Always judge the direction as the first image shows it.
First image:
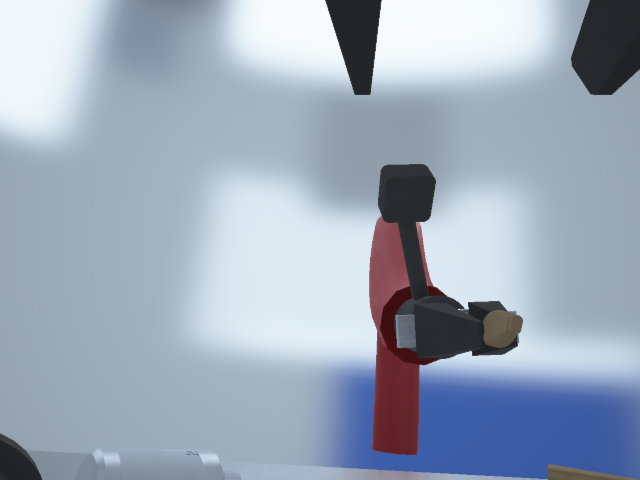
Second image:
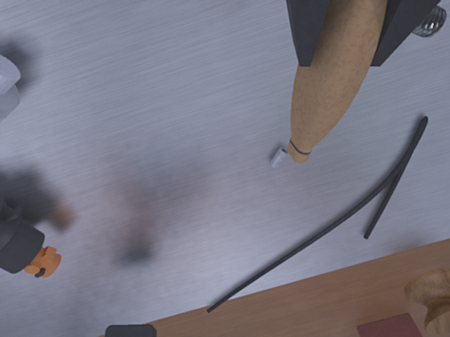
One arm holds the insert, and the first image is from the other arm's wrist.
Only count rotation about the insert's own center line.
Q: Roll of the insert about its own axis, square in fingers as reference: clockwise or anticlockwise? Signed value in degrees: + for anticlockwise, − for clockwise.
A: -20
